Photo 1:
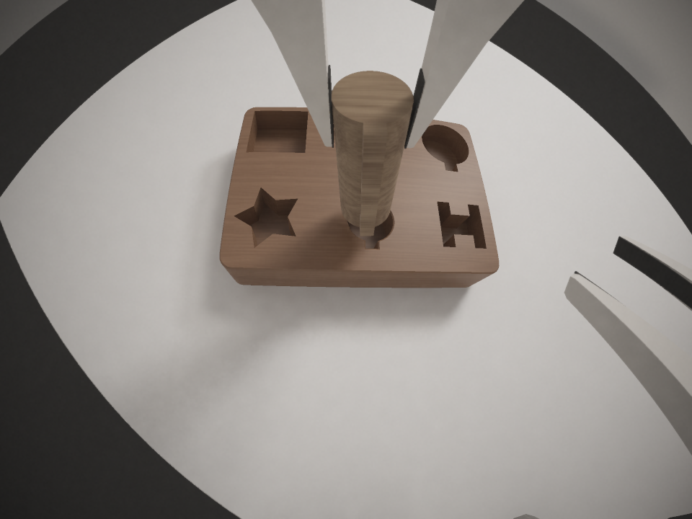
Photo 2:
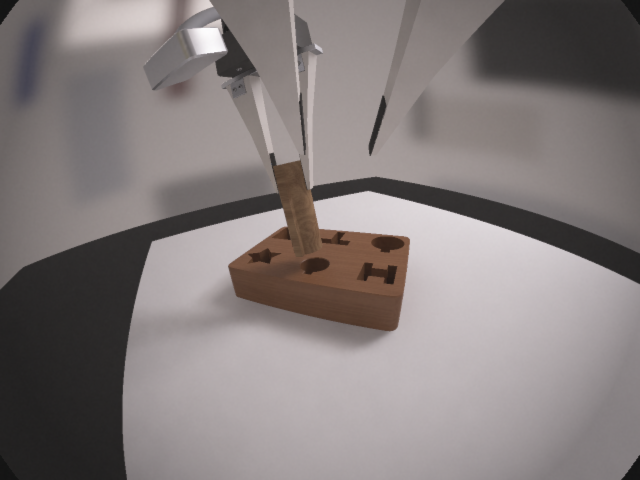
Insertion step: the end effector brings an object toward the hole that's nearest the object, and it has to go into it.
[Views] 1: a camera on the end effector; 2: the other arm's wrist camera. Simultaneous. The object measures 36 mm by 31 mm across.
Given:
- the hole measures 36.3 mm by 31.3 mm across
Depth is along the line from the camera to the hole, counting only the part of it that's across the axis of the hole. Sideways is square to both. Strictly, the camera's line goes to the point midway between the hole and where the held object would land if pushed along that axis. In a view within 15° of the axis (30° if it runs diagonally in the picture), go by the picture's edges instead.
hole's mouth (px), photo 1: (370, 219)
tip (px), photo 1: (365, 205)
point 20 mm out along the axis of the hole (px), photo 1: (376, 205)
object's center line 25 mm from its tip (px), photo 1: (367, 184)
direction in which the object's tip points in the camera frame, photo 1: [0.03, 0.31, 0.95]
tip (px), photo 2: (308, 248)
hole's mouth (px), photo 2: (314, 264)
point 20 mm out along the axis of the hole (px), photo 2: (313, 247)
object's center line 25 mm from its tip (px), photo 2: (302, 226)
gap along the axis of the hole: 17.8 mm
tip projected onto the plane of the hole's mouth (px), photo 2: (309, 263)
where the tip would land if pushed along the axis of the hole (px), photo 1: (361, 218)

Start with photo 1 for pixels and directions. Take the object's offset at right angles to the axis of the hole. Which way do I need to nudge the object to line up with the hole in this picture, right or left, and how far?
Right, 6.4 mm

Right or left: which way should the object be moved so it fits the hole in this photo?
right

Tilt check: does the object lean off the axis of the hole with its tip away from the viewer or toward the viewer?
away

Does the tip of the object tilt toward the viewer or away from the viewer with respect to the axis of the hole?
away

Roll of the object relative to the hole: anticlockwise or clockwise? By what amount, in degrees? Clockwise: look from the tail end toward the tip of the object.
1 degree clockwise
